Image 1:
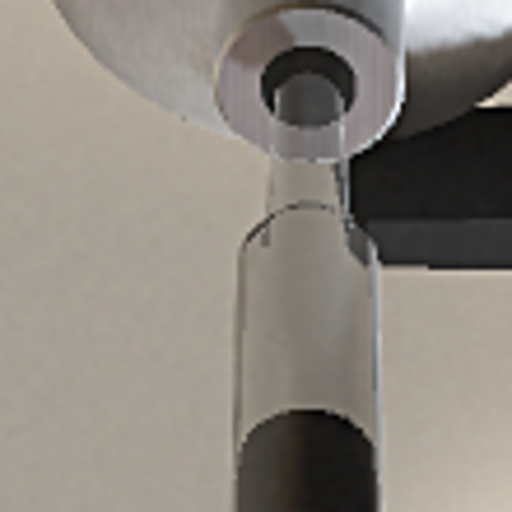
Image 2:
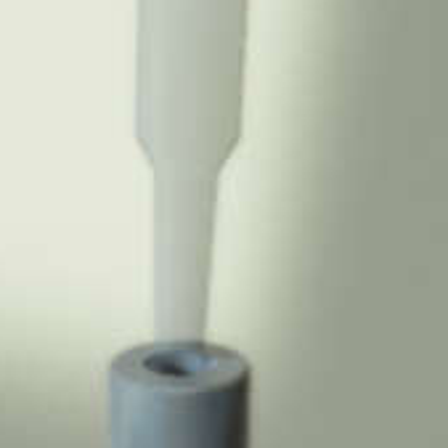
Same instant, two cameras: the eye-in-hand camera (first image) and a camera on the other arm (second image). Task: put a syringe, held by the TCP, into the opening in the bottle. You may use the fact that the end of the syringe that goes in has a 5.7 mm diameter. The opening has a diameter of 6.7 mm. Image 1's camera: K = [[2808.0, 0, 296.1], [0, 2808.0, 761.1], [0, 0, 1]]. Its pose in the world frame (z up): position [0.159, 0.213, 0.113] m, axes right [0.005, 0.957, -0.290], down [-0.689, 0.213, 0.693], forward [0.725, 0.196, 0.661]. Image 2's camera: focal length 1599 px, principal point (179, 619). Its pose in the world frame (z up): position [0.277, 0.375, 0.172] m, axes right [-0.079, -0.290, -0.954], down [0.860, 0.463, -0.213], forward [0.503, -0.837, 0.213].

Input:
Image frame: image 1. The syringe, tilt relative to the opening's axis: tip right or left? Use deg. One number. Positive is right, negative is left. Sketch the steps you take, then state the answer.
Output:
Tip at (308, 101)
30 mm back along its center line: (307, 376)
If it were straight, that would be at (298, 390)
The difference has a component of 8.3 px right
At about 16.39 px/mm, that's 8.3 / 16.39 = 0.5 mm
Its rear end leans asin(0.5 / 30) = 1° that way, so its tip points left
So: -1
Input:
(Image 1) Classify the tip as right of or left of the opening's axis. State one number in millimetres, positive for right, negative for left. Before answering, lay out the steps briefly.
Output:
Tip at (308, 101), opening at (308, 87)
Gap along the axis ≈ 1.7 mm
Pushed straight in, it lands at (308, 87)
Its miss has a component of 0.1 px right
Scale that way ≈ 14.56 px/mm
Offset = 0.1 / 14.56 = 0.0 mm
So: 0.0
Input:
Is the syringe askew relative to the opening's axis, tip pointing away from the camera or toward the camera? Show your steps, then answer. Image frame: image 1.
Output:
Tip at (308, 101)
30 mm back along its center line: (307, 376)
If it were straight, that would be at (298, 390)
The difference has a component of 13.8 px toward the camera
At about 12.59 px/mm, that's 13.8 / 12.59 = 1.1 mm
Its rear end leans asin(1.1 / 30) = 2° that way, so its tip points away from the camera
So: away
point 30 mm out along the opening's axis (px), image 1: (299, 372)
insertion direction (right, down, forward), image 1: [0.02, -0.74, 0.67]
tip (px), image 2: (179, 345)
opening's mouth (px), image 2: (179, 362)
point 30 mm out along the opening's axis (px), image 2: (179, 15)
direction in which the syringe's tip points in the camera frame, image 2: [-0.04, 0.86, 0.51]
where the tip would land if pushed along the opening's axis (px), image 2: (179, 362)
